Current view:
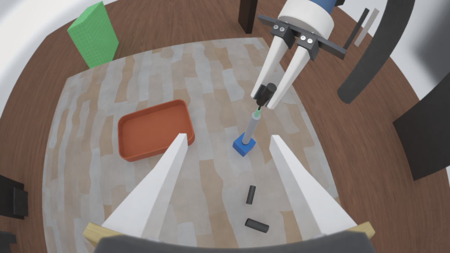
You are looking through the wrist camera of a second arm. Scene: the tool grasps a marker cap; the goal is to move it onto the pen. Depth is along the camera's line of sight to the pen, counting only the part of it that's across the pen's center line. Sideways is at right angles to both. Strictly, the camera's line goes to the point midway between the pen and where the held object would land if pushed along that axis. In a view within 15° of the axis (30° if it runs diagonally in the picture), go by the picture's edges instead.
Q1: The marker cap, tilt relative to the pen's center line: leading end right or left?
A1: left
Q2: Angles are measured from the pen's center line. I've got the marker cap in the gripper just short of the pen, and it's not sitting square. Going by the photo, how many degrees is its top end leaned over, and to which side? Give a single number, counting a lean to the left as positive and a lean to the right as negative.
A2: -9°
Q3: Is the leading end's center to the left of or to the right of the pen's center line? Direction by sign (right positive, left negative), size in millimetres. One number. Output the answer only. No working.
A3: -1.5
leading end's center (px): (260, 102)
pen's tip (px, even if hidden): (260, 105)
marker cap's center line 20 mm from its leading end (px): (266, 94)
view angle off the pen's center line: 38 deg
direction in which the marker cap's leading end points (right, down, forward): [-0.17, 0.34, 0.93]
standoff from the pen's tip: 3.4 mm
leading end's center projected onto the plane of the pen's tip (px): (259, 103)
